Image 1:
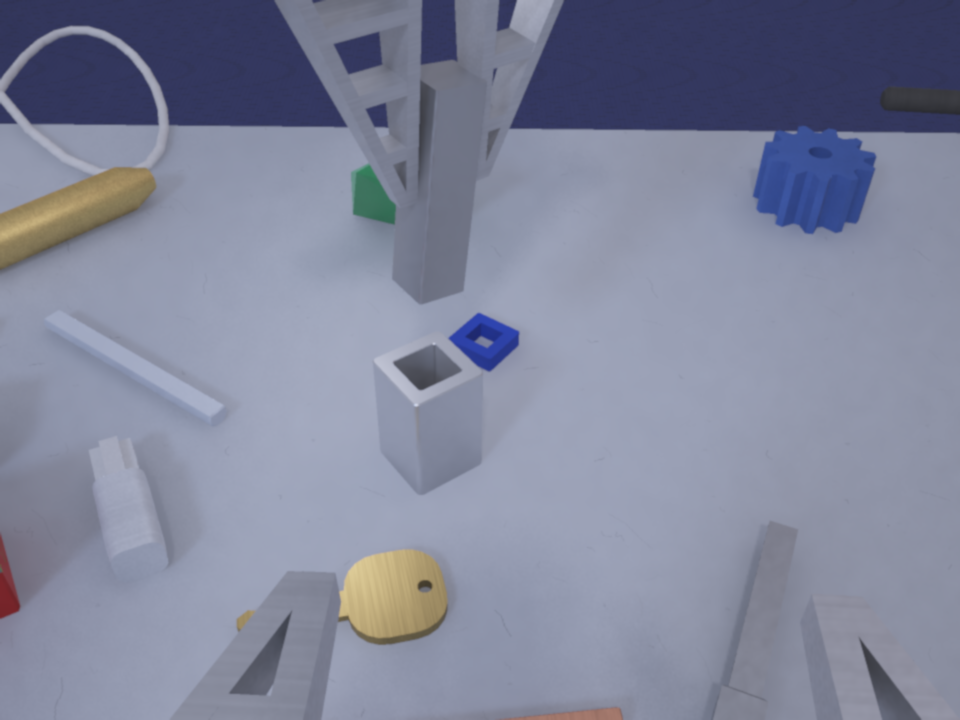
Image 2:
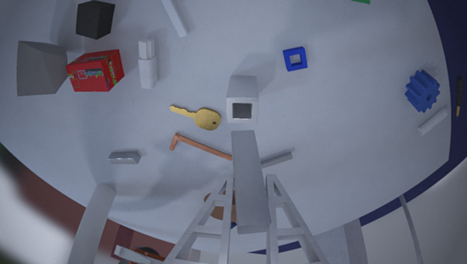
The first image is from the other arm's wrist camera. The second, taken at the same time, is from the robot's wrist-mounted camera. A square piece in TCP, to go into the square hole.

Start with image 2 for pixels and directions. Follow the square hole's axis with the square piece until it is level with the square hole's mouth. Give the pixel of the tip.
[243, 111]

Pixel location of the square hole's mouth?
[242, 111]

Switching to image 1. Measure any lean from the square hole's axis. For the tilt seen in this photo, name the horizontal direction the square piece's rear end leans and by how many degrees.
Right, 6°

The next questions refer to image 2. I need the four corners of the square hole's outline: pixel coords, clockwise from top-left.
[232, 103], [252, 103], [251, 119], [232, 118]

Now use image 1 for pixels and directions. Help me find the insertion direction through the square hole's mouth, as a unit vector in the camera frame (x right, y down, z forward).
[-0.01, 0.74, 0.67]

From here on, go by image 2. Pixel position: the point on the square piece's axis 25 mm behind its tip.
[246, 172]

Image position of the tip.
[242, 138]

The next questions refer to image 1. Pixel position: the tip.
[427, 284]

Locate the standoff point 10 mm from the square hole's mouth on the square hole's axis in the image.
[426, 338]

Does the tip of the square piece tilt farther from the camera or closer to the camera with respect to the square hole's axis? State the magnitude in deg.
4° closer

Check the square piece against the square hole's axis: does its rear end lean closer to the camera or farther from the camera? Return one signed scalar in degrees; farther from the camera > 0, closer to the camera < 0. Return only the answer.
+4

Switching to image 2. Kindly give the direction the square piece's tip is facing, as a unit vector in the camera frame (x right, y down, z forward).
[-0.06, -0.68, 0.73]

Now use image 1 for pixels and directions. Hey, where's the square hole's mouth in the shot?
[427, 366]

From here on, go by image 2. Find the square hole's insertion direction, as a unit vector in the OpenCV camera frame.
[0.06, -0.68, 0.73]

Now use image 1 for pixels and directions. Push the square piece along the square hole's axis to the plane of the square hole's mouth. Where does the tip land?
[430, 365]
